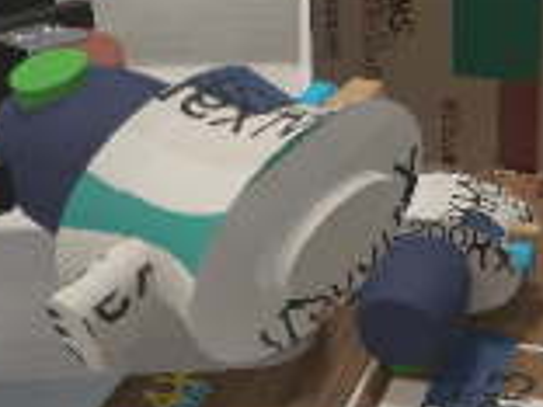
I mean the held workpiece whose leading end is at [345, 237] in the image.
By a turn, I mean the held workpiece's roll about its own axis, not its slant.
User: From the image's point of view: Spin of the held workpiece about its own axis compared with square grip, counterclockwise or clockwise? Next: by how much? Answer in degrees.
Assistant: 17.5 deg counterclockwise
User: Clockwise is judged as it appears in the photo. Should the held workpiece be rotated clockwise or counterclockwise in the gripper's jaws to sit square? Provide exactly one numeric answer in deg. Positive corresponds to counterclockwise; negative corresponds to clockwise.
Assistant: -17.5
